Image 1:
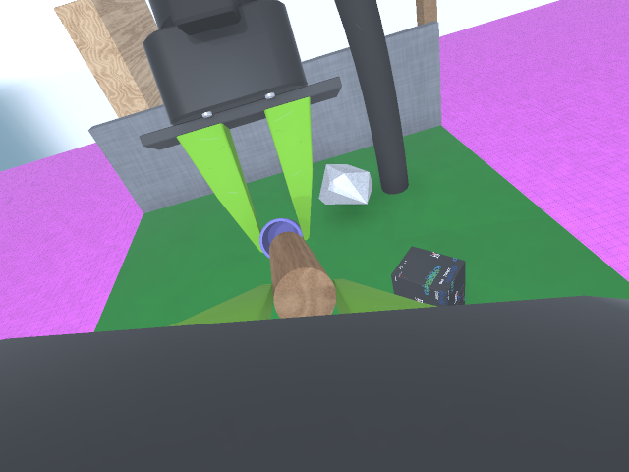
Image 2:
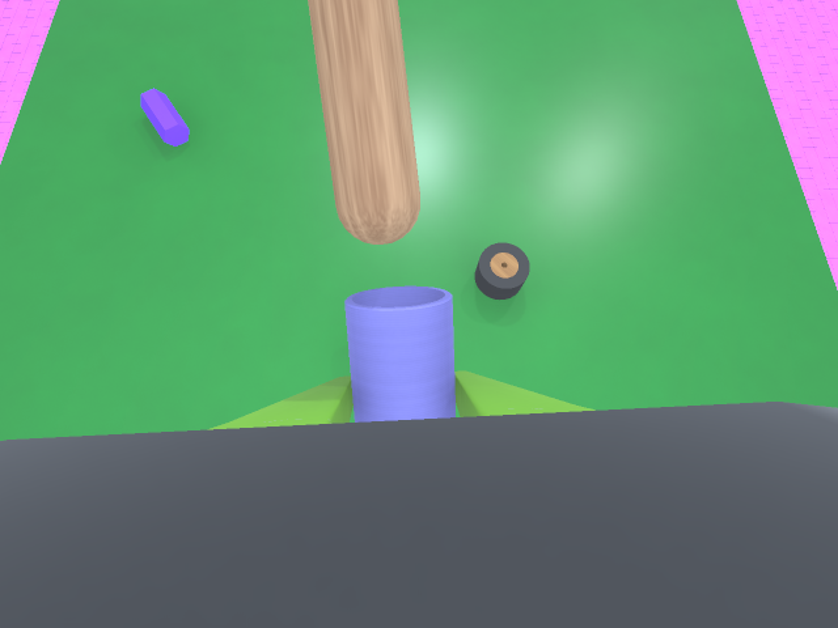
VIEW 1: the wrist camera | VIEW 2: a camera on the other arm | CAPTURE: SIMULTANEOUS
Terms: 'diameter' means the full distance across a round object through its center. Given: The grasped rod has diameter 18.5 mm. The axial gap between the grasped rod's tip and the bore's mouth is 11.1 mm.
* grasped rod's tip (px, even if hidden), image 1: [287, 247]
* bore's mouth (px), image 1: [281, 240]
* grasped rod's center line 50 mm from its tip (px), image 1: [296, 272]
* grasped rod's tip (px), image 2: [383, 243]
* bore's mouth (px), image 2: [398, 296]
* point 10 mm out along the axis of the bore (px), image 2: [396, 250]
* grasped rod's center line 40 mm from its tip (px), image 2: [359, 53]
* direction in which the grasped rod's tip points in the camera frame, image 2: [0.12, 0.99, 0.11]
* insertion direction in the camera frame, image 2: [0.04, 0.97, 0.24]
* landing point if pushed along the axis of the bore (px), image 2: [386, 293]
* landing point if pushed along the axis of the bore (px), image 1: [288, 245]

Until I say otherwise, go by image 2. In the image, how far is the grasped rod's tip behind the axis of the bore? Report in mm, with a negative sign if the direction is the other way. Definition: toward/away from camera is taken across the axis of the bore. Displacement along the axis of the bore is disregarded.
4

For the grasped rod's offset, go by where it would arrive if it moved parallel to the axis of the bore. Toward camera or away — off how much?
4 mm away from the camera.

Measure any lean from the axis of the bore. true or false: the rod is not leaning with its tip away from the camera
true

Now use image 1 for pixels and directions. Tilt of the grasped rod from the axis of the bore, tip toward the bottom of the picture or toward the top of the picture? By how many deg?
up, 7°

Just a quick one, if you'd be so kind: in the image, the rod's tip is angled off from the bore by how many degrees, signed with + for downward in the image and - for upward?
-7°

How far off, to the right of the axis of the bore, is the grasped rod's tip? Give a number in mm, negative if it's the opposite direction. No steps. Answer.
4

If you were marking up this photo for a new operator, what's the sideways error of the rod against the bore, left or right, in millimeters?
Right, 4 mm
